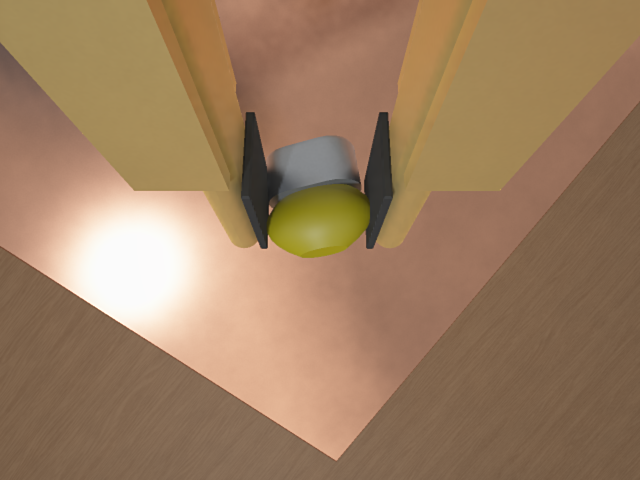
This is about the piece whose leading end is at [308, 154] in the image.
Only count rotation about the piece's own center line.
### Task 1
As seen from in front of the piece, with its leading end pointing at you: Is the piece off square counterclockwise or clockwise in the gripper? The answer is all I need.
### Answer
Clockwise
